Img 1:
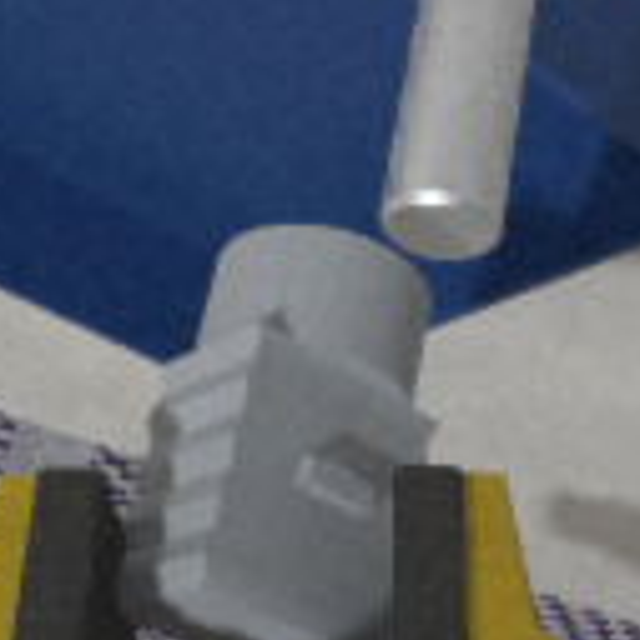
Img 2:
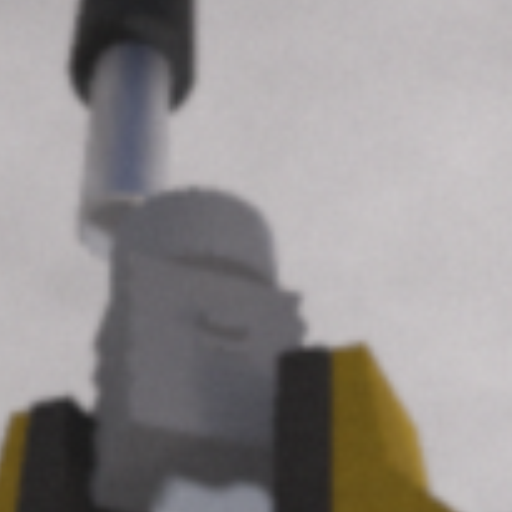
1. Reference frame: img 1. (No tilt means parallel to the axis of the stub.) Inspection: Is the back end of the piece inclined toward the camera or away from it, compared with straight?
The back end is inclined 2° toward the camera.
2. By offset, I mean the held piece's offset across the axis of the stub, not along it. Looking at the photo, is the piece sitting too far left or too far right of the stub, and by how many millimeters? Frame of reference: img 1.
Too far left, 9 mm
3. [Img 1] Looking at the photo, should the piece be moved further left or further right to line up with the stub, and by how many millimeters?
Further right, 9 mm
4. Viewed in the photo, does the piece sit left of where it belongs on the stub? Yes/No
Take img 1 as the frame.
Yes
